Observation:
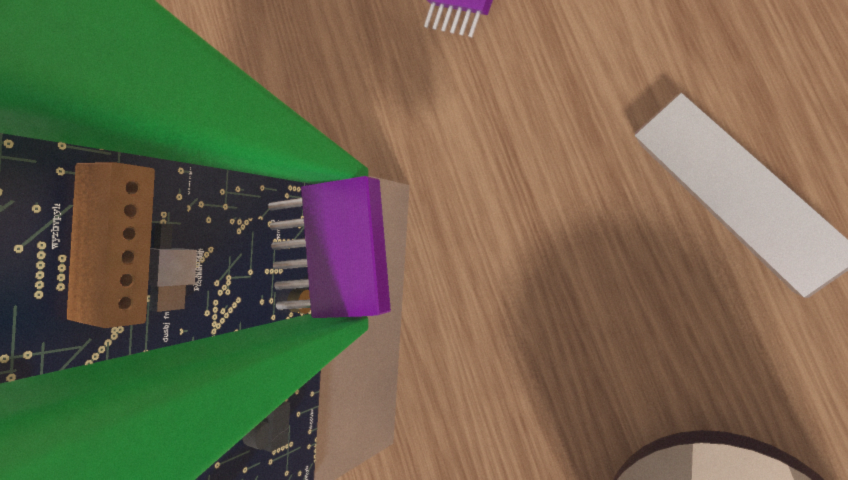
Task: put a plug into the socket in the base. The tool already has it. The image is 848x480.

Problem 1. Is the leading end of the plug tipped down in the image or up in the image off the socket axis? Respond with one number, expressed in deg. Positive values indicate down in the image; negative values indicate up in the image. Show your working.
Leading end at [274, 255]
20 mm back along its center line: [373, 245]
If it were straight, that would be at [369, 265]
The difference has a component of 20.2 px up in the image
At about 6.25 px/mm, that's 20.2 / 6.25 = 3.2 mm
Its rear end leans asin(3.2 / 20) = 9° that way, so its leading end points down in the image
Answer: 9

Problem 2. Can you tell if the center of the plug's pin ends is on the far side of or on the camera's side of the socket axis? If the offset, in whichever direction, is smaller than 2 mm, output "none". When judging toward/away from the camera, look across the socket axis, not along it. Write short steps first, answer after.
Leading end at [274, 255], socket at [129, 245]
Gap along the axis ≈ 9.9 mm
Pushed straight in, it lands at [234, 251]
Its miss has a component of 104.3 px away from the camera
Scale that way ≈ 5.14 px/mm
Offset = 104.3 / 5.14 = 20.3 mm
Answer: far side

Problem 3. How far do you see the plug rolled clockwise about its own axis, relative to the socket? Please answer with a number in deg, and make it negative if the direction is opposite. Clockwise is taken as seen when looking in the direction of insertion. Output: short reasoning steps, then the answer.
Across its leading end, its midline runs from [270, 204] to [278, 308]
Matched to the socket, that would run from [271, 204] to [277, 308]
So it's rolled about 1° counterclockwise
Answer: -1

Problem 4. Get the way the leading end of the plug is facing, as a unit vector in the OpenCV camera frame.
[-0.91, 0.10, 0.40]
